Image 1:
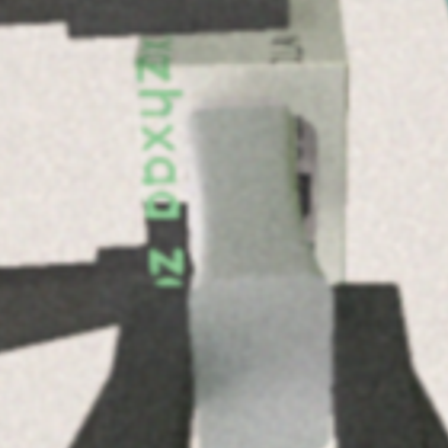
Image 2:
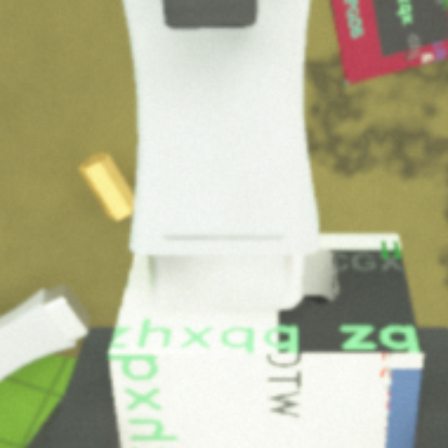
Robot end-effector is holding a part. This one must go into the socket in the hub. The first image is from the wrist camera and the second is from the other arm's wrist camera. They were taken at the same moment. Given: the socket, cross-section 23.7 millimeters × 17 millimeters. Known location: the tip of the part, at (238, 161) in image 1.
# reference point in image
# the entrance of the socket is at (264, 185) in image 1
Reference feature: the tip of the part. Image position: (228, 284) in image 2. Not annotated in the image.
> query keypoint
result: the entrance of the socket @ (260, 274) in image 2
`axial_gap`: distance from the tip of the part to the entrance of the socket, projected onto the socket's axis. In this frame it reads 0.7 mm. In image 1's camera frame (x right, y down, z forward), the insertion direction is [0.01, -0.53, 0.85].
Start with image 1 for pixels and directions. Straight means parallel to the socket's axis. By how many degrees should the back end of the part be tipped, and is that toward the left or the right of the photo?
4°, toward the left.
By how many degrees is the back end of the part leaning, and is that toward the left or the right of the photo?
4°, toward the right.
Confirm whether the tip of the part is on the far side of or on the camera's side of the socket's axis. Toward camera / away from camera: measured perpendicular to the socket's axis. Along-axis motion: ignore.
Camera's side
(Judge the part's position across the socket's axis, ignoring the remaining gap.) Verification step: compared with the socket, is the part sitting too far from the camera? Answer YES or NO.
NO
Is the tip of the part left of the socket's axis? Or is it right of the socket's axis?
Left
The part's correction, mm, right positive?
4.2 mm
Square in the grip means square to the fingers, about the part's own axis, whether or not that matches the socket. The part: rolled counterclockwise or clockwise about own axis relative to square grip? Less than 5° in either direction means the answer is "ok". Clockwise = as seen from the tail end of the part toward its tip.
ok
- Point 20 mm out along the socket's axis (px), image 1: (264, 251)
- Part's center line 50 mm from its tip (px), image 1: (260, 349)
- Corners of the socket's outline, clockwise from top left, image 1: (208, 118), (318, 116), (318, 248), (214, 250)
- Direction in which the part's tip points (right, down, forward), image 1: [-0.06, -0.52, 0.85]
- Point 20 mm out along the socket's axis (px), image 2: (258, 156)
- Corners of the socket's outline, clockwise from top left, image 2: (189, 246), (334, 246), (339, 304), (179, 304)
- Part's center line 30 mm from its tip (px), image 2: (222, 90)
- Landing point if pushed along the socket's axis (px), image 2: (228, 288)
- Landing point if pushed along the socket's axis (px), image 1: (238, 159)
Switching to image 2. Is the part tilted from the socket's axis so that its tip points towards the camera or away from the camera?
Towards
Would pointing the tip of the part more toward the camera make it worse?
Yes
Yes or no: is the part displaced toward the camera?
Yes
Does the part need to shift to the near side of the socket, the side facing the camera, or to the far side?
far
